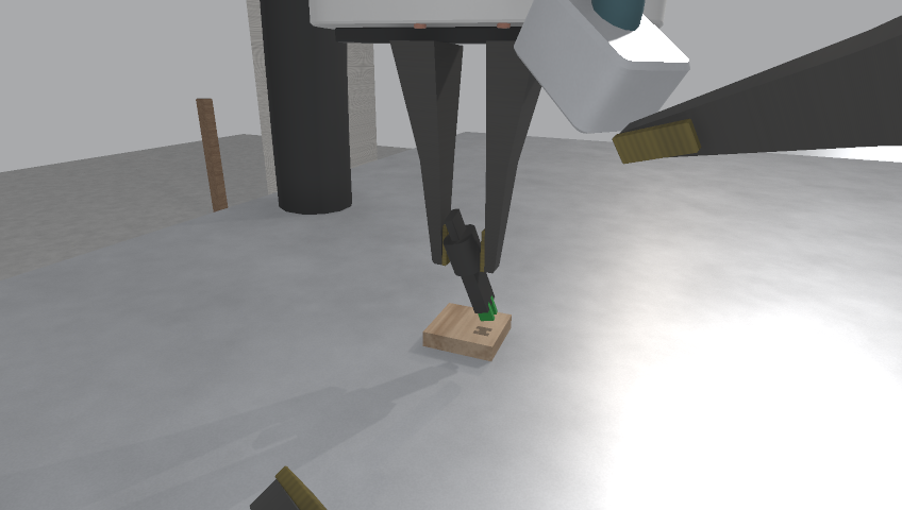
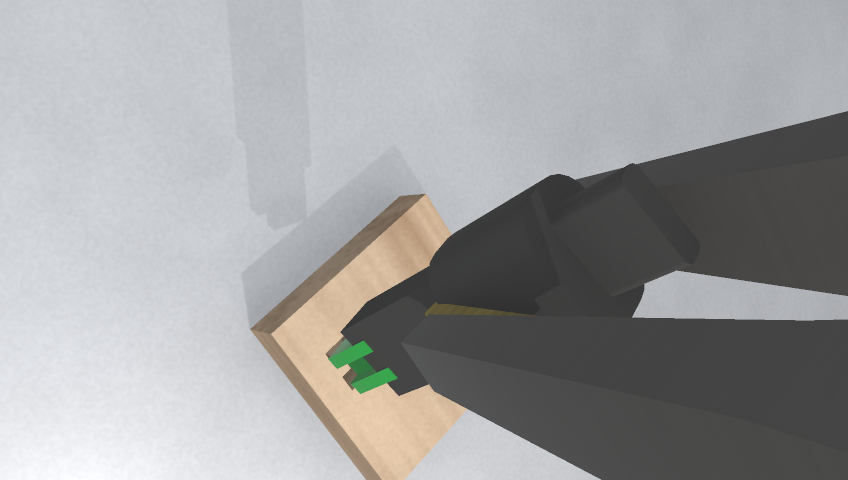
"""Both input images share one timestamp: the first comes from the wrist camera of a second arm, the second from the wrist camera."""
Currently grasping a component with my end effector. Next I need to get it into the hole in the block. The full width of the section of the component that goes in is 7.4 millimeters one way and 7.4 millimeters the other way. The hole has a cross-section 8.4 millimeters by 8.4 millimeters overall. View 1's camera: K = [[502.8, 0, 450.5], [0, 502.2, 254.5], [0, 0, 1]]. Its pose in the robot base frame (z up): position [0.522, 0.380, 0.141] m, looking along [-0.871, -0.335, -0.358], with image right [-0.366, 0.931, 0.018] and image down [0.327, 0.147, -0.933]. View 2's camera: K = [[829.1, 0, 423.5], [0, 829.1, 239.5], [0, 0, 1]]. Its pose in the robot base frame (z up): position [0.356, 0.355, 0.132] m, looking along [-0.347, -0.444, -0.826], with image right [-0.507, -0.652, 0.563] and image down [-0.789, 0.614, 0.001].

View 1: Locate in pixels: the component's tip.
(489, 316)

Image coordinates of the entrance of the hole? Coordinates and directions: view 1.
(482, 331)

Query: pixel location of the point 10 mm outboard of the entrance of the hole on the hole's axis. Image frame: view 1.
(483, 314)

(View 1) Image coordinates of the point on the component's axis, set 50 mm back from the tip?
(458, 233)

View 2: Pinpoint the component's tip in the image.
(356, 361)

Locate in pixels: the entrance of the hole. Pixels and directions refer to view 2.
(356, 355)

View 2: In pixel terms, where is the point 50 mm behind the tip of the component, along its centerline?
(592, 247)

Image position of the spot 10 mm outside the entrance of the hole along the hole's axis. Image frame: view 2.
(386, 362)

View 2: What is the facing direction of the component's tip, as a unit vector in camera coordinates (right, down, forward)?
[-0.57, 0.36, 0.74]

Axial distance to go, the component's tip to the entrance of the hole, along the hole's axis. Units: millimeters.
12.0 mm

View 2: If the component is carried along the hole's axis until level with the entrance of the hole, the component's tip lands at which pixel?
(320, 352)

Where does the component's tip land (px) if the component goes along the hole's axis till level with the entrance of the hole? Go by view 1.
(488, 337)

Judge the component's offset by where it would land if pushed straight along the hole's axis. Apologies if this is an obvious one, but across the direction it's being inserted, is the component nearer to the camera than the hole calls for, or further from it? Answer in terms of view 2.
nearer

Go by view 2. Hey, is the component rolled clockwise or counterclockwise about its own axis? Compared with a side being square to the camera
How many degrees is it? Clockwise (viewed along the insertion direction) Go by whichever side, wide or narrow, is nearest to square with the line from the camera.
counterclockwise, 21 degrees

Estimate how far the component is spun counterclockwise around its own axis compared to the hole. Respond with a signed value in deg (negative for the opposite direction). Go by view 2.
0

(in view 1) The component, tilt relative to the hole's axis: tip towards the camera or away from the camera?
away

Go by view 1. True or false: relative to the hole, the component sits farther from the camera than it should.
False

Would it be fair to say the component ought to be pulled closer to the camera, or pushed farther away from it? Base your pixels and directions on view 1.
pushed
